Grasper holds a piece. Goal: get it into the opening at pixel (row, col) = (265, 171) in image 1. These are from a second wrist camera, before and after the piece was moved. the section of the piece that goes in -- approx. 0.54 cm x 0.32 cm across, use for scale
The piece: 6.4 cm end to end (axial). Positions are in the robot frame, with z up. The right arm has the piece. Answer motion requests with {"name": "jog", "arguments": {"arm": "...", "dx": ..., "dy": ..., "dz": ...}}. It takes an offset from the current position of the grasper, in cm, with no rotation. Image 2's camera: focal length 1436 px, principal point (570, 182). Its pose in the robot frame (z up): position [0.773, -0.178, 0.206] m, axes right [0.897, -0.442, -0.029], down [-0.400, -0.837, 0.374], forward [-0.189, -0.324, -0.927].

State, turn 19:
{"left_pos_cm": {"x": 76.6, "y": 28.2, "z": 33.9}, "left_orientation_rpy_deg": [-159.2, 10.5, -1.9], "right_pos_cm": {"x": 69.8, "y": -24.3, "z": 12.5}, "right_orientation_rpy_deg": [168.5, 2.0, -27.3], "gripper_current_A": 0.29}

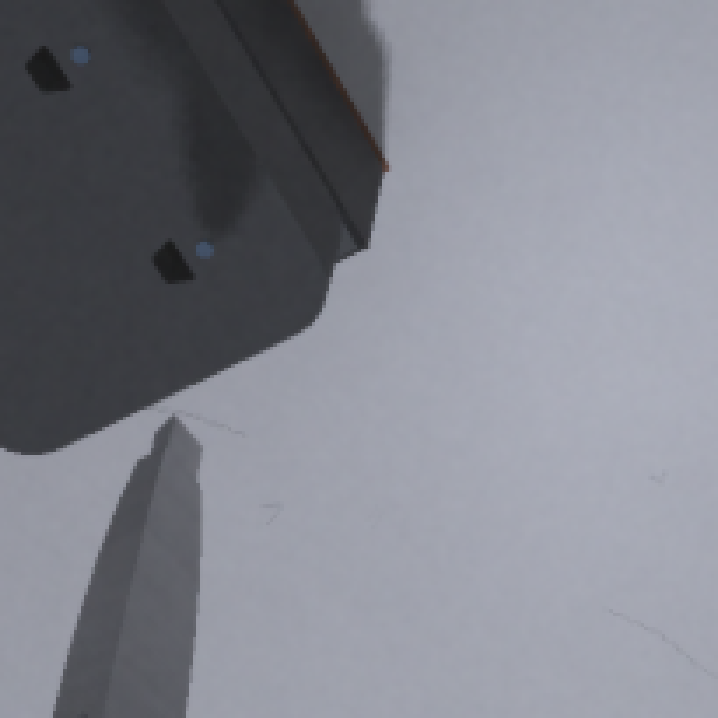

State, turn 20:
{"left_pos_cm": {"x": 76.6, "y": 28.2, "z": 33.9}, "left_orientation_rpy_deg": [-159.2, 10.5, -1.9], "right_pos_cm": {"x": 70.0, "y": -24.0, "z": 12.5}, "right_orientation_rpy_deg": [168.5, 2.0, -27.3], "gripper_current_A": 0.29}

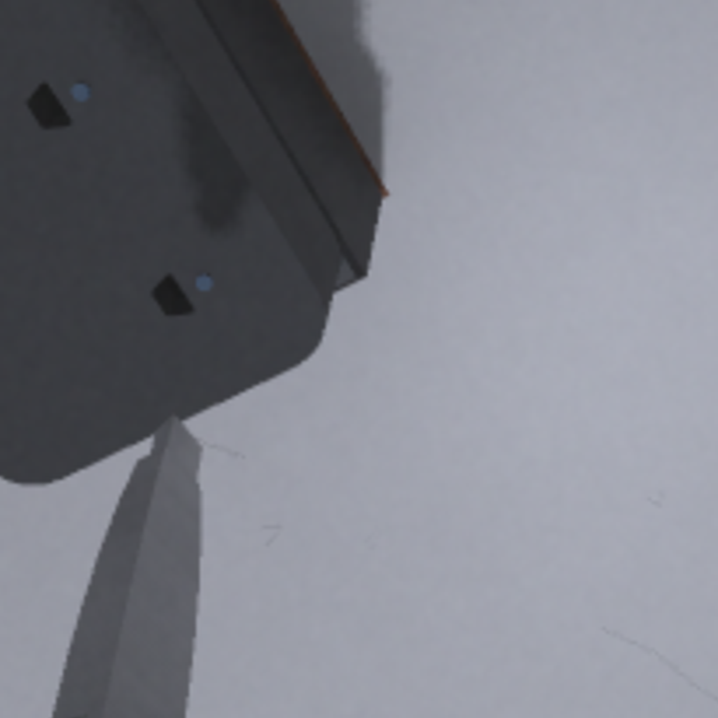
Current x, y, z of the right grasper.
{"x": 70.0, "y": -24.0, "z": 12.5}
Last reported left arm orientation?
[-159.2, 10.5, -1.9]
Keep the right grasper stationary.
{"name": "jog", "arguments": {"arm": "right", "dx": 0.0, "dy": 0.0, "dz": 0.0}}
